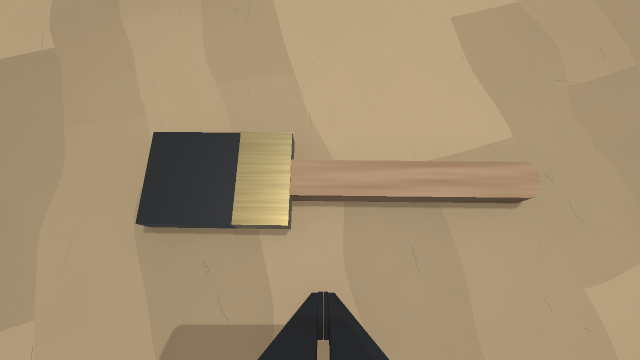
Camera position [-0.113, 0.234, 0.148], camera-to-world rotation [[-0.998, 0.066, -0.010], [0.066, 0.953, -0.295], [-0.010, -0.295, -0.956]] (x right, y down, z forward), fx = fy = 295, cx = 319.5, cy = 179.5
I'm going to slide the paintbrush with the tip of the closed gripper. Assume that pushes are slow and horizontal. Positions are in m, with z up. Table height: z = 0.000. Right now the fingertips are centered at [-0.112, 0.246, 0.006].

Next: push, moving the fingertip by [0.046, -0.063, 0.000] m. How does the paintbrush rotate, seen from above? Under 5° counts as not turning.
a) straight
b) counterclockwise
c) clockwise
c
